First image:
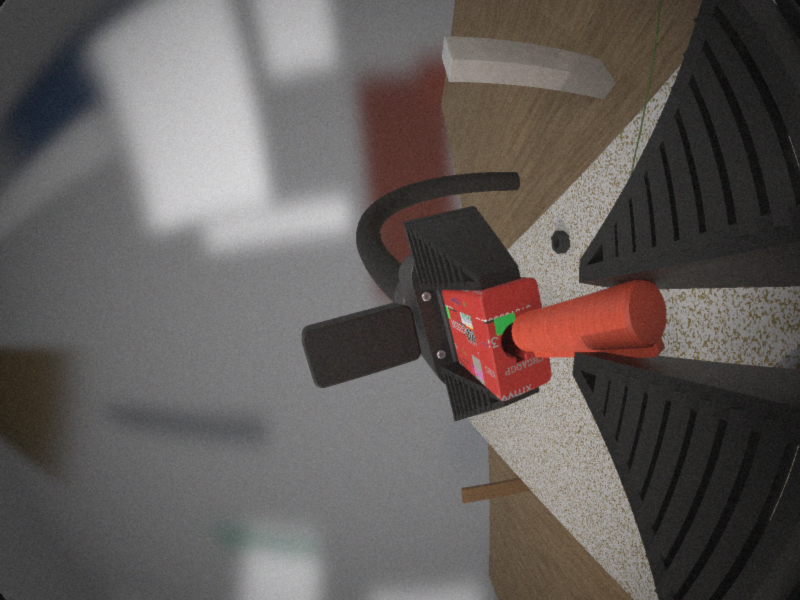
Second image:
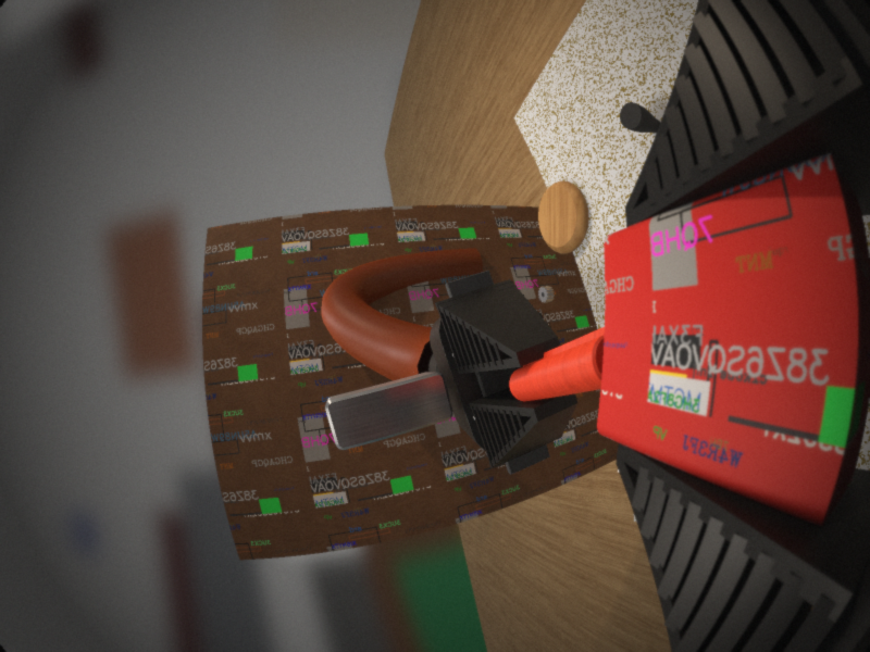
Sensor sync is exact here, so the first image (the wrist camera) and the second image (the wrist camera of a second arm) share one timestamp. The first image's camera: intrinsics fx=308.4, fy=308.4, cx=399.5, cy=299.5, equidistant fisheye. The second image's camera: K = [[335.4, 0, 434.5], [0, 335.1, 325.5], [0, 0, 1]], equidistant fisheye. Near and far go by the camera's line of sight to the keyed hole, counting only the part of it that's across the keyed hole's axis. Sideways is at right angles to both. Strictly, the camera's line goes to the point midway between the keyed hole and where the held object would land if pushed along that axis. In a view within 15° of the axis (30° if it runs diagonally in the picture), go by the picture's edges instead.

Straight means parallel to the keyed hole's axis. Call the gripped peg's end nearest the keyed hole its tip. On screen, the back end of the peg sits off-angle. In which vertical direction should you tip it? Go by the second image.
Up
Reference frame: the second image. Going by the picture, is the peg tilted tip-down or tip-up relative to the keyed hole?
tip-up
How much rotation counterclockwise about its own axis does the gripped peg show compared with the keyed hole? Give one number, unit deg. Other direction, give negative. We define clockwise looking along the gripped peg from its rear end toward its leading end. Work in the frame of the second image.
9
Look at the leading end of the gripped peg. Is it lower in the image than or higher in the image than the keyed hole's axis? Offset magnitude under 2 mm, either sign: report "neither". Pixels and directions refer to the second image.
Lower
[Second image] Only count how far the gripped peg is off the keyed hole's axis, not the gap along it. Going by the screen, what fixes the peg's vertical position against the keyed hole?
Bring it higher
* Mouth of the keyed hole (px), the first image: x=518, y=339
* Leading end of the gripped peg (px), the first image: x=528, y=331
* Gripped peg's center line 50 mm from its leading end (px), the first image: x=634, y=314
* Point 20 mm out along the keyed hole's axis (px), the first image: x=547, y=352
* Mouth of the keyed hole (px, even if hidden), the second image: x=640, y=340
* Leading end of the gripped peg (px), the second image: x=614, y=359
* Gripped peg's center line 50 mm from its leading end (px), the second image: x=529, y=383
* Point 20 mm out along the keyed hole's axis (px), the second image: x=590, y=338
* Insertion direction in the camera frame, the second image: [0.17, -0.01, -0.99]
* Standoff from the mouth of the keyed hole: 0.92 cm
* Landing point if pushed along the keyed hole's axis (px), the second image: x=638, y=362
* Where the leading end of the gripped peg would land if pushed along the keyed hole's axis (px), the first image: x=515, y=327
